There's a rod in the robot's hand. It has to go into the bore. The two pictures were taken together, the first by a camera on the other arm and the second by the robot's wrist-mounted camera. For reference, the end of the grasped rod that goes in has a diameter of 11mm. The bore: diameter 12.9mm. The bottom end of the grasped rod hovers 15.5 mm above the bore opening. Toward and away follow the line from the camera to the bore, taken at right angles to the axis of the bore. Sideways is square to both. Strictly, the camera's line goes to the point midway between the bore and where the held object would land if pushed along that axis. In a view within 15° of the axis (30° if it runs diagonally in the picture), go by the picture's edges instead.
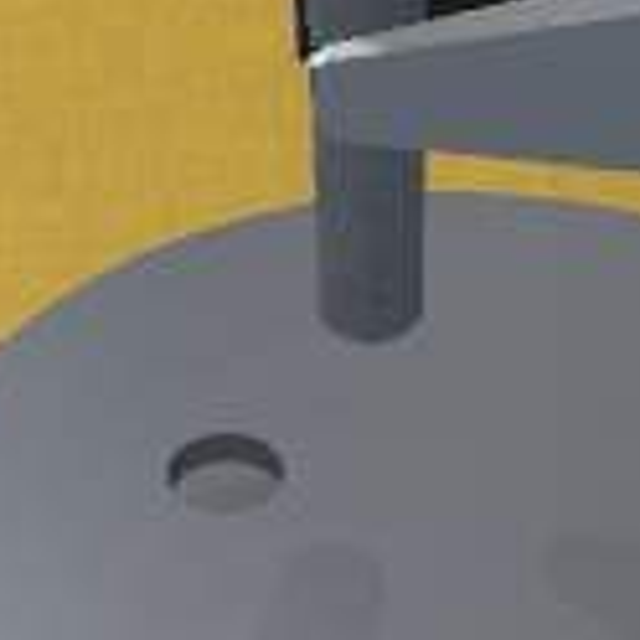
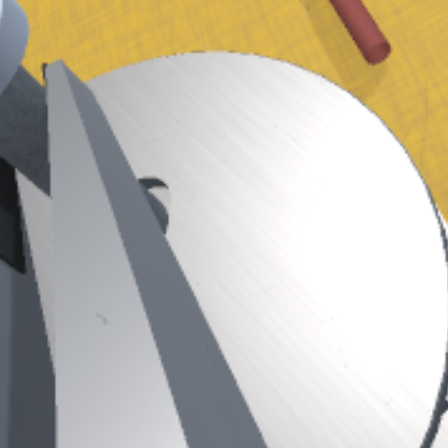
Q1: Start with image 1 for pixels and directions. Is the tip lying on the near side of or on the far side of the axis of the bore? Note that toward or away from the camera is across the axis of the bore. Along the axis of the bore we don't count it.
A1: Far side
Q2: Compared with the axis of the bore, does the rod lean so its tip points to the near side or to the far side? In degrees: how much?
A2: 0 degrees
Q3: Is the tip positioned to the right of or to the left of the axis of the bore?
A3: Right
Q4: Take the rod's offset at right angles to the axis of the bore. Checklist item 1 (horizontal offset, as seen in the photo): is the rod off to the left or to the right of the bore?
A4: Right
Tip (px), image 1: (370, 319)
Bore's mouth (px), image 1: (225, 472)
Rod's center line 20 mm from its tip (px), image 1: (368, 163)
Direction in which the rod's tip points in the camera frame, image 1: [0.10, 0.74, 0.66]
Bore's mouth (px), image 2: (140, 207)
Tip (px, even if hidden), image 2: (142, 232)
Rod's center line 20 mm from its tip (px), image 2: (79, 174)
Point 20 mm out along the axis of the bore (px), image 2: (86, 157)
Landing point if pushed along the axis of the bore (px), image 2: (183, 267)
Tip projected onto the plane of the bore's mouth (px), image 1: (368, 426)
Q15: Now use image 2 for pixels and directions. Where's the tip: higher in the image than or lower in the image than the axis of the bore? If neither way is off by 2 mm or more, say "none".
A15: Lower
